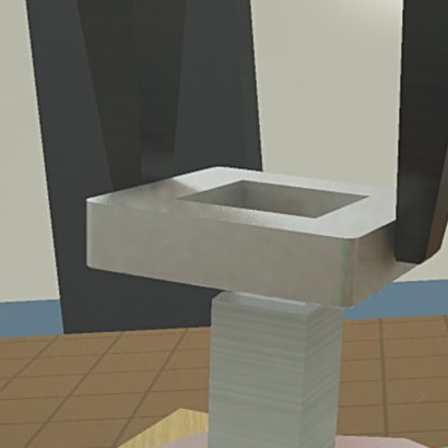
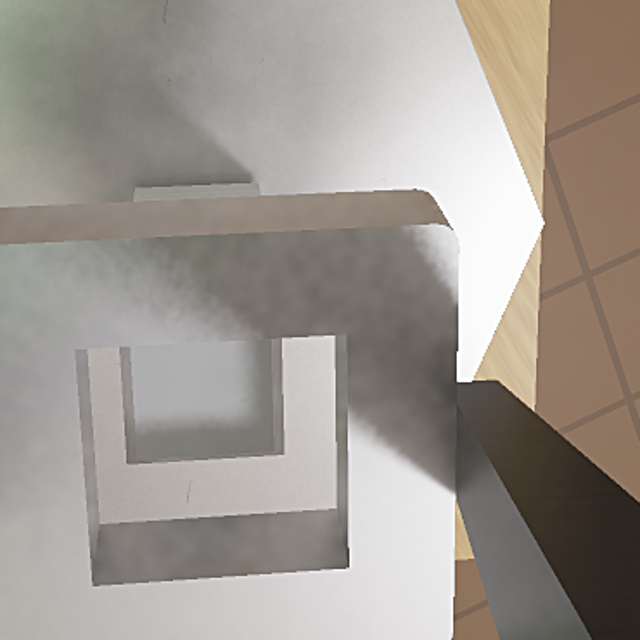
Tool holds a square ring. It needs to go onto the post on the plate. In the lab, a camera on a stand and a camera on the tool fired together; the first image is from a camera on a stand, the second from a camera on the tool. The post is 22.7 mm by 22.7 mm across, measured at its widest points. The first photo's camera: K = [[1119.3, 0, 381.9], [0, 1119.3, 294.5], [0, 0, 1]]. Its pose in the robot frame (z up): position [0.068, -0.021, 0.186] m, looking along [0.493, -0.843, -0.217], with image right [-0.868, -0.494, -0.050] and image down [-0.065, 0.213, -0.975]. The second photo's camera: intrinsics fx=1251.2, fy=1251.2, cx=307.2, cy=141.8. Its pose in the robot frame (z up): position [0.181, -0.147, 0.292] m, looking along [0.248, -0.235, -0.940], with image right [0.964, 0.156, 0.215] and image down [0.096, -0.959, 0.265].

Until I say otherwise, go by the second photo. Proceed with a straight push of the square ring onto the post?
Yes. It's lined up and straight, so guide it straight on.
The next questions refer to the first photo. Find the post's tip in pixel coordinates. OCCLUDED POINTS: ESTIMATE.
x=280, y=289
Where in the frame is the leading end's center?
x=273, y=258
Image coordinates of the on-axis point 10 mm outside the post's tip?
x=282, y=246
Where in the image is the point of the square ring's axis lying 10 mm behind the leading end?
x=275, y=215
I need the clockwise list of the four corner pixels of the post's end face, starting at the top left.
x=222, y=292, x=260, y=274, x=336, y=286, x=302, y=305
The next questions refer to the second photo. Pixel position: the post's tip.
x=203, y=393
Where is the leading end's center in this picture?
x=214, y=409
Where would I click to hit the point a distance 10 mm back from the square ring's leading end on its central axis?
x=216, y=446
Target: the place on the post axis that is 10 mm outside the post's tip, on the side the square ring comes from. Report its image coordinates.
x=204, y=428
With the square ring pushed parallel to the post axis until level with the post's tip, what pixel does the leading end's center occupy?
x=213, y=385
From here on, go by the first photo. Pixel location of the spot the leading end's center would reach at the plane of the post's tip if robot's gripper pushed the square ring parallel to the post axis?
x=272, y=289
